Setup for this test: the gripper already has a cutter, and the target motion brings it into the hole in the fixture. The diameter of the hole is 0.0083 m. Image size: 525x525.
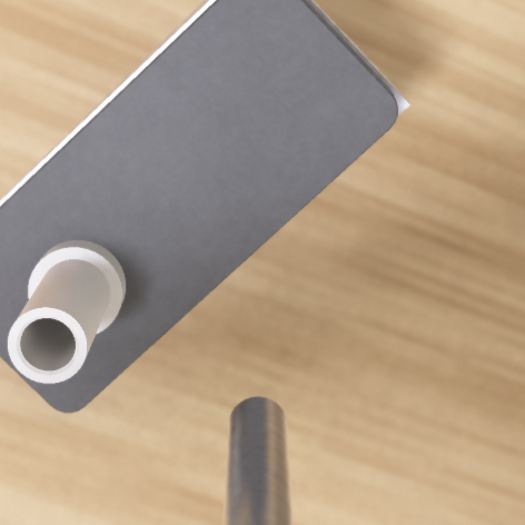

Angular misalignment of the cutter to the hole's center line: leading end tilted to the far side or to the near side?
far side

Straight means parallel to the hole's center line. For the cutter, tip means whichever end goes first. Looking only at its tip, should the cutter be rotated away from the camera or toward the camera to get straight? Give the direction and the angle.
Toward the camera, 3°
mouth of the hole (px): x=47, y=345
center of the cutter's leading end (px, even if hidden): x=257, y=422
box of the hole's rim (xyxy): [19, 319, 74, 372]
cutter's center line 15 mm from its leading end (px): x=257, y=470
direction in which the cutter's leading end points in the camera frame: [0.00, -0.13, 0.99]

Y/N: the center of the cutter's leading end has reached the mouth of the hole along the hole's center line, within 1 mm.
no
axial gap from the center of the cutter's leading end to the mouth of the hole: 19.6 mm
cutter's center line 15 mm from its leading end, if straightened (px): x=254, y=475
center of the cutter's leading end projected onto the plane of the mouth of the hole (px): x=261, y=365
